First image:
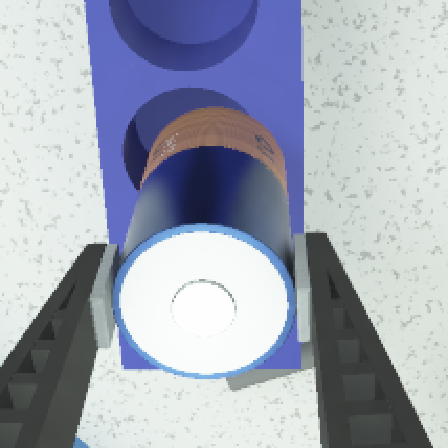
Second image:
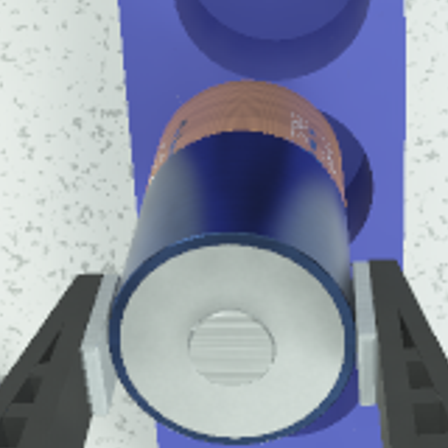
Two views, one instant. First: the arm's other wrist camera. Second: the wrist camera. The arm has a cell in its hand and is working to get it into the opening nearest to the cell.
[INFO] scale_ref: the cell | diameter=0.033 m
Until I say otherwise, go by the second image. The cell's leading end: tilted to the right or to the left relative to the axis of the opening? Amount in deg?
0.0°
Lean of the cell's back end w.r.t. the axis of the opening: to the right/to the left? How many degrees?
0.0°
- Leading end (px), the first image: (216, 171)
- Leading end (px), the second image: (249, 167)
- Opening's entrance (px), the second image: (280, 190)
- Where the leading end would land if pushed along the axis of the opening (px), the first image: (216, 171)
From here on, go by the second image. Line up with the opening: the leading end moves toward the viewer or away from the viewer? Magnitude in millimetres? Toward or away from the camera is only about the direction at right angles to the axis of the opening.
Away, 4.1 mm
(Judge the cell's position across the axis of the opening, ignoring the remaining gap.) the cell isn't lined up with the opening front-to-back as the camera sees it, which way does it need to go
back, away from the camera
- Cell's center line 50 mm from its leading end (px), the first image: (206, 275)
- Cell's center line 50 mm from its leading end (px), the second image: (235, 305)
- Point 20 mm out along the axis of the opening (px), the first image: (187, 188)
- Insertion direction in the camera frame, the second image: [0.11, -0.43, 0.90]
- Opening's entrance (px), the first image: (192, 154)
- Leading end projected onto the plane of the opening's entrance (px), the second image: (249, 166)
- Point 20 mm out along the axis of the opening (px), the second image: (278, 239)
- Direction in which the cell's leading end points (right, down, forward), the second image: [0.11, -0.43, 0.90]
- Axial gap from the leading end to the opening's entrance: 0.1 mm
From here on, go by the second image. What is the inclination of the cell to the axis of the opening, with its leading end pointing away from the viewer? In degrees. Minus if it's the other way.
0.0
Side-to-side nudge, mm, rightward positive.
5.8 mm
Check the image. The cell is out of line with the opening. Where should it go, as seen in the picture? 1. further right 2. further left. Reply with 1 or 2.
1
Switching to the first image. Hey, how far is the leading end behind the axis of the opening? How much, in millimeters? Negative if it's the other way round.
3.7
